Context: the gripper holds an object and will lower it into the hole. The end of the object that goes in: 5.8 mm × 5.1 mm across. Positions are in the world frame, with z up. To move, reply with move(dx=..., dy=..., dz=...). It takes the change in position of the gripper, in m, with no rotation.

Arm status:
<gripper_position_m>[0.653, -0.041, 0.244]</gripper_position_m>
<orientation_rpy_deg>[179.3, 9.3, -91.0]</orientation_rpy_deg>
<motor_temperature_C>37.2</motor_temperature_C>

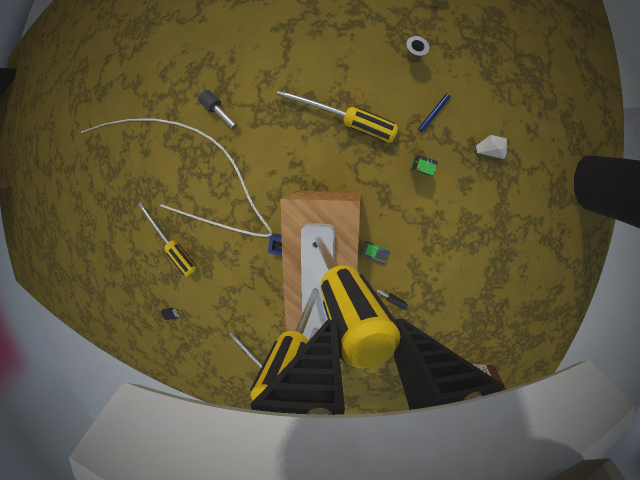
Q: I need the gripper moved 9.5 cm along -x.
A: move(dx=-0.095, dy=0.000, dz=0.000)
